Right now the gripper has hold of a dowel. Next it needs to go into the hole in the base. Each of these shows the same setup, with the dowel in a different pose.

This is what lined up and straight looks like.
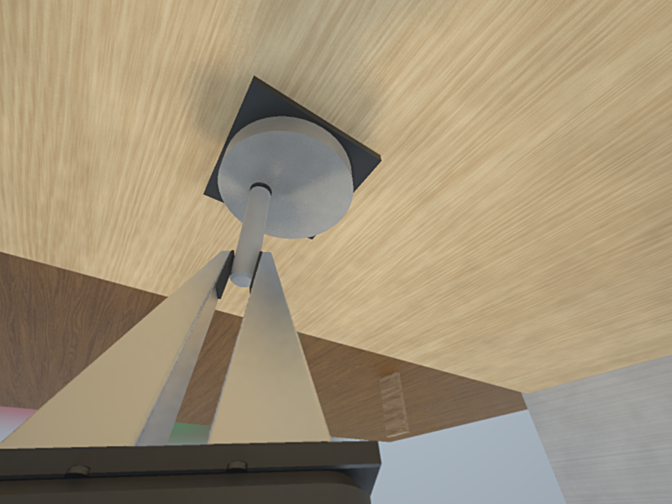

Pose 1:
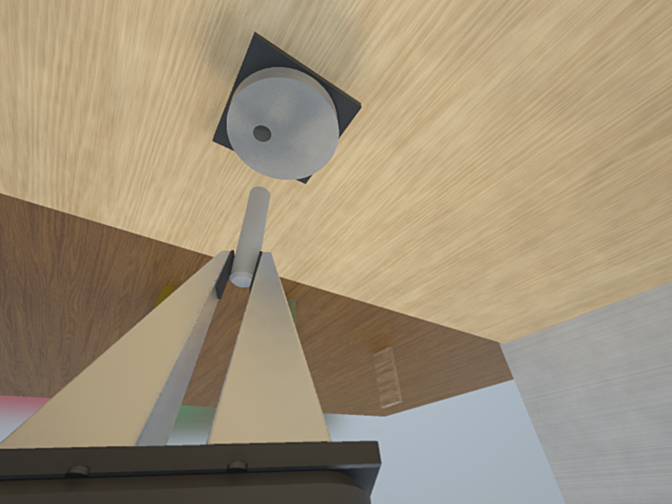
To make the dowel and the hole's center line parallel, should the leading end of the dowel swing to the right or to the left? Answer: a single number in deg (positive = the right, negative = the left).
-3

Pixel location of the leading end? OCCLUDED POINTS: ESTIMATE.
(260, 193)

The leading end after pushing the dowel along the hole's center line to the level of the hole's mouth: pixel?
(267, 134)
